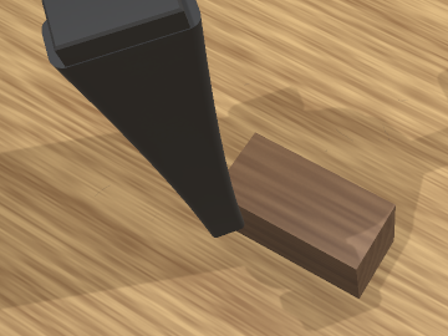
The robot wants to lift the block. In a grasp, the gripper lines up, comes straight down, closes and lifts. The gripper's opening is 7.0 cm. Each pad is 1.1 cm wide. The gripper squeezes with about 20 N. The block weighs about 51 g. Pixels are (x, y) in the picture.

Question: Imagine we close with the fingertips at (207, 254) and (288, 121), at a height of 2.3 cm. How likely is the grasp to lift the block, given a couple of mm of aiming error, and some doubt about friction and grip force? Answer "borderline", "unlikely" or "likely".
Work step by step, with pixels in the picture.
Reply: Way in: clear.
The fingers overlap it by 1.8 cm from their tips.
Width at the pads: 3.1 cm
Once gripped, the pads press on it head-on.
Weight: about 51 g
Center of mass: (308, 217), 3.1 cm horizontally from the middle of where it's gripped
The pads can hold that.
Answer: likely
